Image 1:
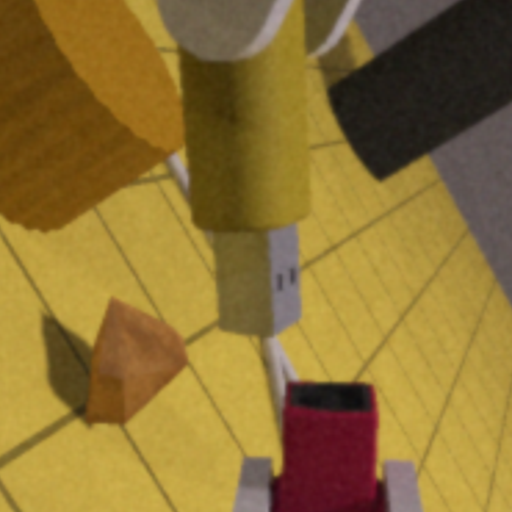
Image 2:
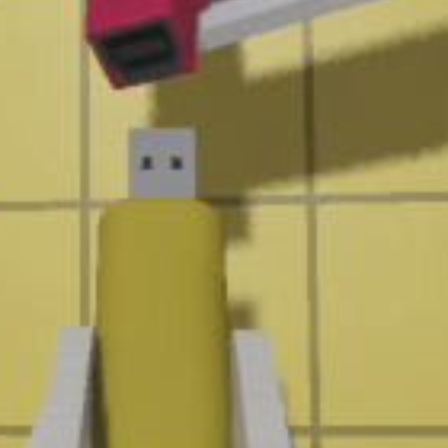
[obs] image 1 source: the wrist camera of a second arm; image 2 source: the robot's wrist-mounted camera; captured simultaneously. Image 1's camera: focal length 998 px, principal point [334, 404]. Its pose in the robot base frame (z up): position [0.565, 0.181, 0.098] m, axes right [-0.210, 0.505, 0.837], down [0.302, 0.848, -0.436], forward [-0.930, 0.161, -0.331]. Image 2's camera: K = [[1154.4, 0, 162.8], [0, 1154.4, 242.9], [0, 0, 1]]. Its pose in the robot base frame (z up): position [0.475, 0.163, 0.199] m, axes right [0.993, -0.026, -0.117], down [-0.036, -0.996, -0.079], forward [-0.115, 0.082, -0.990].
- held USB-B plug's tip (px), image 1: [259, 326]
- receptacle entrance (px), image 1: [330, 396]
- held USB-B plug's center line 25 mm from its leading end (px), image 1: [245, 97]
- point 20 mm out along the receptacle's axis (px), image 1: [335, 224]
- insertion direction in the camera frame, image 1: [-0.03, 0.94, 0.34]
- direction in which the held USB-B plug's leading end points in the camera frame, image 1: [0.03, 0.94, 0.34]
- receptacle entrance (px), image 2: [141, 53]
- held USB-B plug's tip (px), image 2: [160, 145]
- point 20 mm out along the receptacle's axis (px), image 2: [137, 174]
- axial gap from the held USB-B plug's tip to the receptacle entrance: 8.1 mm
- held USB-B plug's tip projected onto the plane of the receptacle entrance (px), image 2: [161, 99]
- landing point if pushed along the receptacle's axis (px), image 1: [258, 393]

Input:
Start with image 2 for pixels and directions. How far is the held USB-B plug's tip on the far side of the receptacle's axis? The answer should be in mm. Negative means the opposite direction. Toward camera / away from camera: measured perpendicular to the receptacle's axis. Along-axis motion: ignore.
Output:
+7.9

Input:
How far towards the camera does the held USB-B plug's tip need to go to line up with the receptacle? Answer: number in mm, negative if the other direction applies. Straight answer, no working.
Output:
+7.9

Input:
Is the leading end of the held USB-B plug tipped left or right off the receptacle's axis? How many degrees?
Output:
left, 1°

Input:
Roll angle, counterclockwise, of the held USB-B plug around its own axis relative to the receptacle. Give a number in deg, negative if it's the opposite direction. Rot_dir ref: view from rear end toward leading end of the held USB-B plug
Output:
-20

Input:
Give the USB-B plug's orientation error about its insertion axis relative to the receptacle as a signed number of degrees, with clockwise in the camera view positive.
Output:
20°

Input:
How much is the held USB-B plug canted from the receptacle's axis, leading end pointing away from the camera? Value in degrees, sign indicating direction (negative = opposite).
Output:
-3

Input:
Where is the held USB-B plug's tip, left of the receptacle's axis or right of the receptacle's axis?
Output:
right

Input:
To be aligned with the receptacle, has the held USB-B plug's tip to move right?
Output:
no
